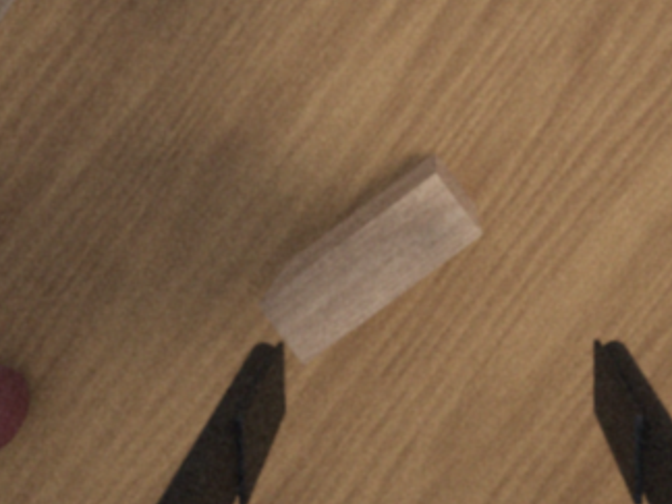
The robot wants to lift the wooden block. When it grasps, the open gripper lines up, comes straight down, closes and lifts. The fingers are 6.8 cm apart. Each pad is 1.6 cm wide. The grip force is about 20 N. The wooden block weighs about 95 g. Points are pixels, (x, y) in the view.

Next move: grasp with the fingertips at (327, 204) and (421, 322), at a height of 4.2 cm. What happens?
It's held firmly, and lifts cleanly.
